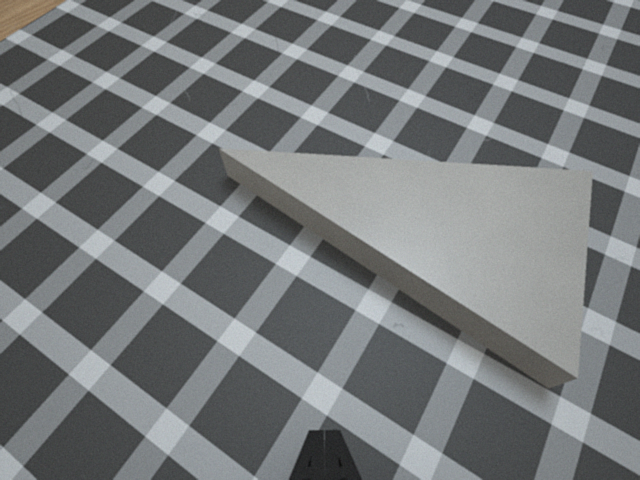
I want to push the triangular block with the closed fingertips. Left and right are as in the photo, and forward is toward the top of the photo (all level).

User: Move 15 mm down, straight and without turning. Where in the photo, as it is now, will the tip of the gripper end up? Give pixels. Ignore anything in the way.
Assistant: (324, 442)

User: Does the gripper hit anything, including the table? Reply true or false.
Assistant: true

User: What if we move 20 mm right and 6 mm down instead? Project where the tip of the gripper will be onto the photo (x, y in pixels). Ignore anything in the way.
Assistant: (394, 440)

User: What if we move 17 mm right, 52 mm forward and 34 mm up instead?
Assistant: (386, 211)

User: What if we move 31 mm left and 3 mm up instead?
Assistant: (207, 438)
